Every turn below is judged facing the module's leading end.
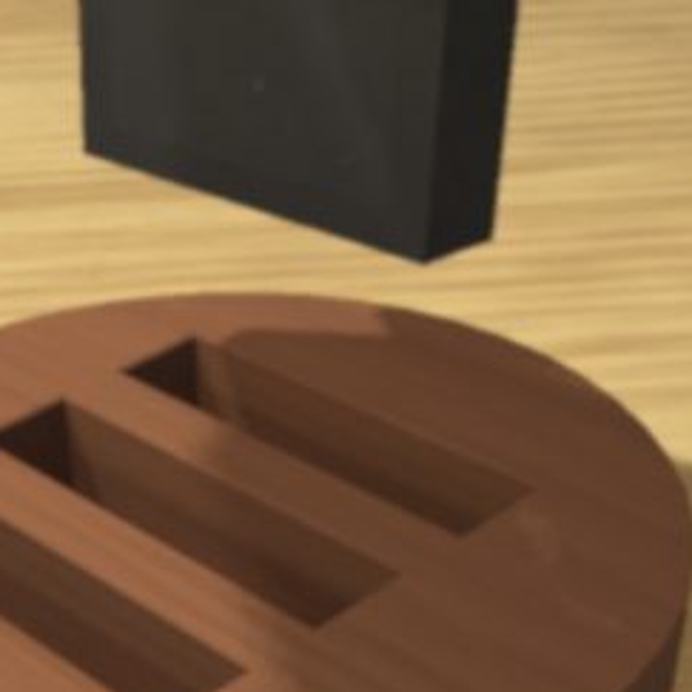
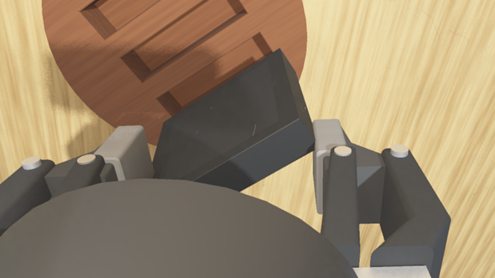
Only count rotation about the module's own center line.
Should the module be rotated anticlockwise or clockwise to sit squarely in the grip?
anticlockwise
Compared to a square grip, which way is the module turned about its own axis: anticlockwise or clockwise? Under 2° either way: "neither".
clockwise
